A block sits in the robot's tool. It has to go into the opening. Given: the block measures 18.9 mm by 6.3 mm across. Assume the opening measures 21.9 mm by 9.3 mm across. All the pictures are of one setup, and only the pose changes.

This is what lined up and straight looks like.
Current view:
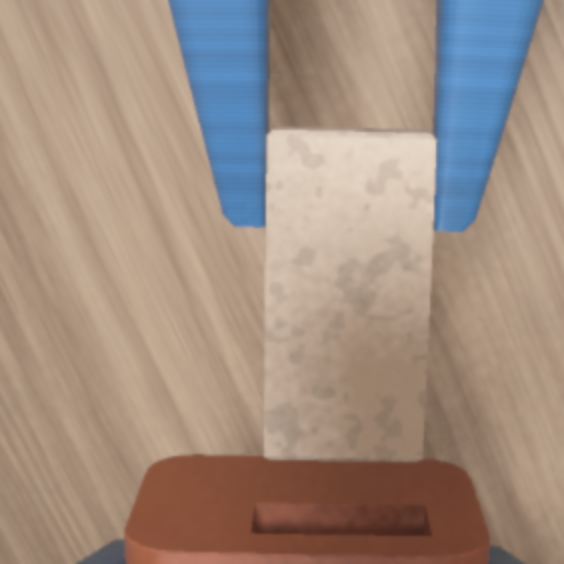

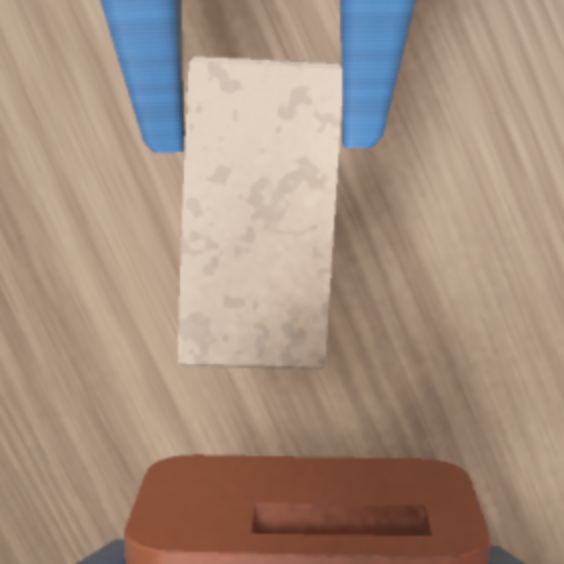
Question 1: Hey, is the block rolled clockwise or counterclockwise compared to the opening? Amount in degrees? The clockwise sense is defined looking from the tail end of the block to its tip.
counterclockwise, 7°

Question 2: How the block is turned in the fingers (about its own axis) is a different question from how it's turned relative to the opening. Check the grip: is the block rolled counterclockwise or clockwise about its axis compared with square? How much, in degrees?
counterclockwise, 7°

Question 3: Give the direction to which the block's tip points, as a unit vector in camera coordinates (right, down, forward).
[-0.06, 0.97, 0.25]

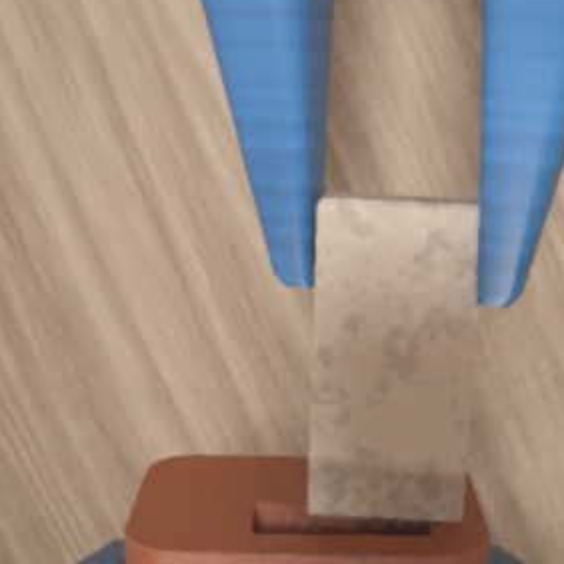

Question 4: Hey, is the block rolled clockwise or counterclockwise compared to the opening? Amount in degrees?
clockwise, 4°

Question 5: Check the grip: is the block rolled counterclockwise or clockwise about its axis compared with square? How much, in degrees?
counterclockwise, 16°

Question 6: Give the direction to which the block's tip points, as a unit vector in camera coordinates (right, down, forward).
[-0.03, 0.97, 0.25]

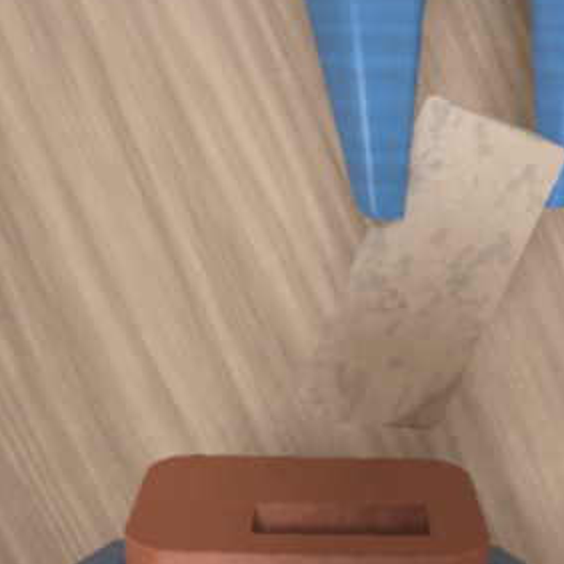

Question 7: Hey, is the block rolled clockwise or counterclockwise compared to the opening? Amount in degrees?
counterclockwise, 36°

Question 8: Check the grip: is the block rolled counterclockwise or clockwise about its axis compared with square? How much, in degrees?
counterclockwise, 4°

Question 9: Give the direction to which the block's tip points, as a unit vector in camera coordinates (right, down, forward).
[-0.39, 0.88, 0.29]
